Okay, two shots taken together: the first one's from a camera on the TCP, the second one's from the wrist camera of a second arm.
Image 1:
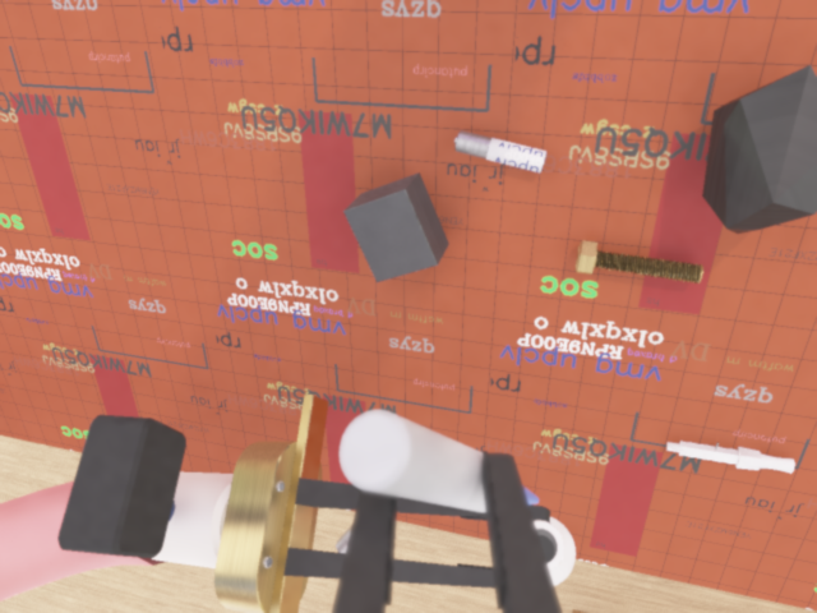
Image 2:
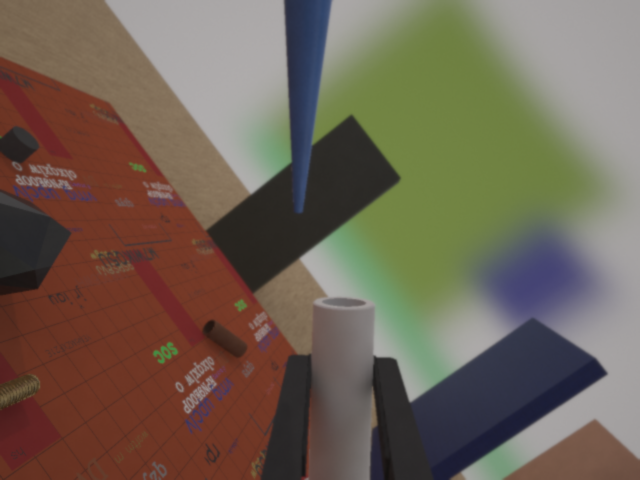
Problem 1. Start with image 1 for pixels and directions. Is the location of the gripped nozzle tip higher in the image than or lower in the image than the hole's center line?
higher
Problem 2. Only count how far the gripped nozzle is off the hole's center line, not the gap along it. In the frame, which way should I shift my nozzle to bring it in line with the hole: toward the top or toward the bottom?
bottom
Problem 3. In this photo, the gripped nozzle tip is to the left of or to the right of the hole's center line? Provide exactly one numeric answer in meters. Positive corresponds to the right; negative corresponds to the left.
-0.0004
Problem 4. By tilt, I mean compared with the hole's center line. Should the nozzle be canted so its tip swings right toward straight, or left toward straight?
Left
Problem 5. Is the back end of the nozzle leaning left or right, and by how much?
Left, 14°
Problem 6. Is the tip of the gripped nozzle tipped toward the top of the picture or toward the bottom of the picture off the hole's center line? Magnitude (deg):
1 deg up
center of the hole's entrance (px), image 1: (540, 546)
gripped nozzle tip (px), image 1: (535, 499)
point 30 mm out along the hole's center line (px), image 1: (540, 543)
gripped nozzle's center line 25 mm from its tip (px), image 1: (514, 493)
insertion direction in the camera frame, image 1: [0.19, 0.38, 0.91]
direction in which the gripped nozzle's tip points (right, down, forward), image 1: [0.42, 0.34, 0.84]
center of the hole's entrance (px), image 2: (344, 302)
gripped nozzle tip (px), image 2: (297, 211)
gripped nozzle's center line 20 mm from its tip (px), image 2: (301, 138)
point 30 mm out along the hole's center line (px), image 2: (347, 195)
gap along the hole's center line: 0.0252 m
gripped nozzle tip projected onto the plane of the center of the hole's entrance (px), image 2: (295, 302)
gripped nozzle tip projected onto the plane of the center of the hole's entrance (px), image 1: (536, 506)
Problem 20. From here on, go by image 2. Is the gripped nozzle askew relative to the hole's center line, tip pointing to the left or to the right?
left
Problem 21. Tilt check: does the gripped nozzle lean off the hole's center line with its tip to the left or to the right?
left
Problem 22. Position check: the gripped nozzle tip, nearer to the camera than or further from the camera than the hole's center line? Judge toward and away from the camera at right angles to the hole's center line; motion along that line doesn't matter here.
nearer
